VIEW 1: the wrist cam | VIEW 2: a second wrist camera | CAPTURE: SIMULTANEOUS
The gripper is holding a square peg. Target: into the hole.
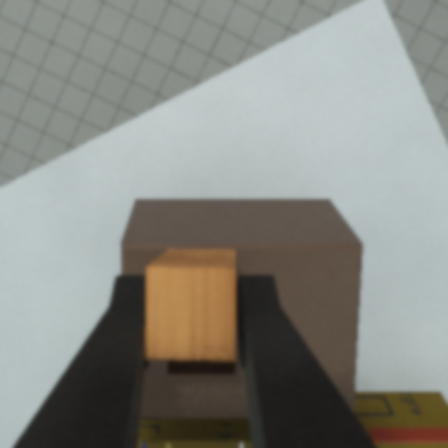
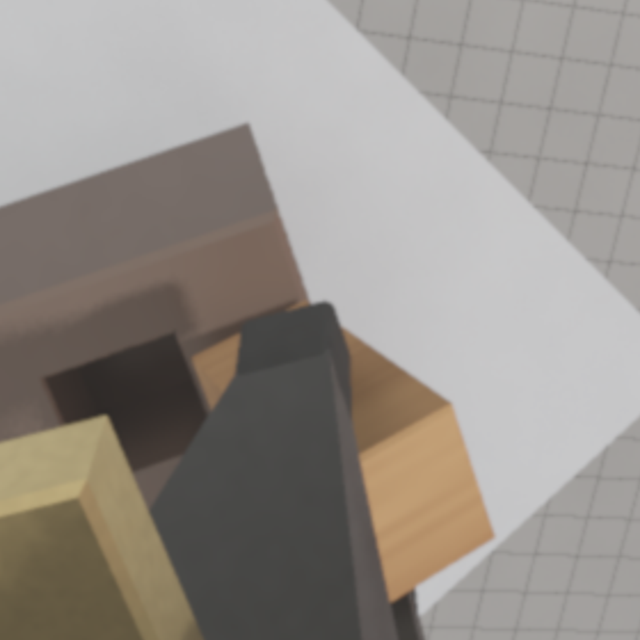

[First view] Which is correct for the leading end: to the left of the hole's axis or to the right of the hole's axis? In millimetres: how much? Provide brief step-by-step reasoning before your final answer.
Leading end at (202, 283), hole at (201, 343)
Gap along the axis ≈ 4.3 mm
Pushed straight in, it lands at (202, 276)
Its miss has a component of 2.4 px to the right
Scale that way ≈ 3.52 px/mm
Offset = 2.4 / 3.52 = 0.7 mm
=> Right, 0.7 mm
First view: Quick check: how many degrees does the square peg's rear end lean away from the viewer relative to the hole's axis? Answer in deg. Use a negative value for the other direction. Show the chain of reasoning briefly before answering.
Leading end at (202, 283)
30 mm back along its center line: (194, 302)
If it were straight, that would be at (203, 340)
The difference has a component of 35.2 px toward the viewer
At about 4.11 px/mm, that's 35.2 / 4.11 = 8.6 mm
Its rear end leans asin(8.6 / 30) = 17° that way, so its leading end points away from the viewer
=> -17
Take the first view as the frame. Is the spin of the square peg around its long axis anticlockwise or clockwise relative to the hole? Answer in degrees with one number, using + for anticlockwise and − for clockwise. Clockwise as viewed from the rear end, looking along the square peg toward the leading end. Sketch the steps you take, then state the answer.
Across its leading end, its midline runs from (171, 282) to (233, 283)
Matched to the hole, that would run from (171, 282) to (233, 283)
So it's rolled about 0°
=> 0
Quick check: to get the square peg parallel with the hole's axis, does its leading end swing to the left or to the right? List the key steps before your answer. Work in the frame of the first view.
Leading end at (202, 283)
30 mm back along its center line: (194, 302)
If it were straight, that would be at (203, 340)
The difference has a component of 8.0 px to the left
At about 4.45 px/mm, that's 8.0 / 4.45 = 1.8 mm
Its rear end leans asin(1.8 / 30) = 3° that way, so its leading end points to the right
=> Left
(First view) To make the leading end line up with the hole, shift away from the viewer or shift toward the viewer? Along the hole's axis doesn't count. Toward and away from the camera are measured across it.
Away
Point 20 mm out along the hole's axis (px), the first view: (202, 384)
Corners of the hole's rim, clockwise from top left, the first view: (166, 311), (236, 311), (235, 374), (166, 374)
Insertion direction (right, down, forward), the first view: [0.00, -0.19, 0.98]
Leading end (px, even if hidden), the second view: (268, 382)
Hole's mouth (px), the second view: (133, 412)
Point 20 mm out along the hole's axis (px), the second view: (132, 494)
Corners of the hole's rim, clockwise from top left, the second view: (43, 379), (174, 333), (218, 444), (92, 488)
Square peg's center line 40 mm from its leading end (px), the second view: (394, 500)
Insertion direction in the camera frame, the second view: [-0.16, -0.30, 0.94]
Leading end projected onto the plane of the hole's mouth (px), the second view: (265, 367)
